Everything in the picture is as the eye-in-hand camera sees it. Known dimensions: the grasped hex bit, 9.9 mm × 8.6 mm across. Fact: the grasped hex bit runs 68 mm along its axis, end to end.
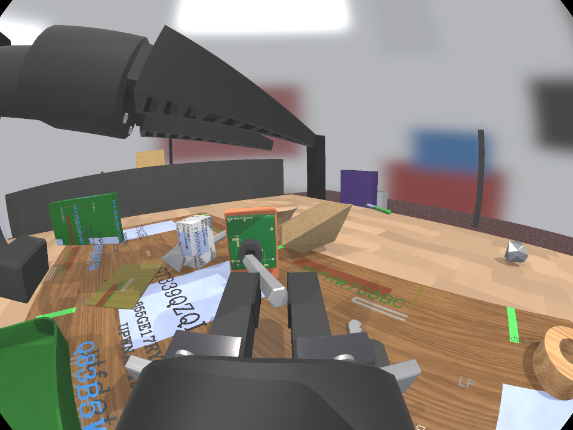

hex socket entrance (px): (250, 255)
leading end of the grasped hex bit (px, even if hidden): (249, 260)
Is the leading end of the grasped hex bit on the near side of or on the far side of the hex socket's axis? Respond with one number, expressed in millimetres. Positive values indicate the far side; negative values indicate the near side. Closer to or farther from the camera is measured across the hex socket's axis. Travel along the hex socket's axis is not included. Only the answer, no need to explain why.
0.4
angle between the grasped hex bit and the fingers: 25 degrees
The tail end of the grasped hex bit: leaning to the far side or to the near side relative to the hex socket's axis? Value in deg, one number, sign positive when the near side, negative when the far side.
12
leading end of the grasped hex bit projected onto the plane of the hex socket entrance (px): (249, 255)
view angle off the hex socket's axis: 24 degrees
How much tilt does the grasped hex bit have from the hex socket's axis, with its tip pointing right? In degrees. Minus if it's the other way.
-11
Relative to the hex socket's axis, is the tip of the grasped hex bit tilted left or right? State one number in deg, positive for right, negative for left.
-11
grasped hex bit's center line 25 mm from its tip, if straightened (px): (248, 278)
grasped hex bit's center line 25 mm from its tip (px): (256, 270)
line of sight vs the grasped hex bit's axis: 17 degrees
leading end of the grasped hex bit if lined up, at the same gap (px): (250, 260)
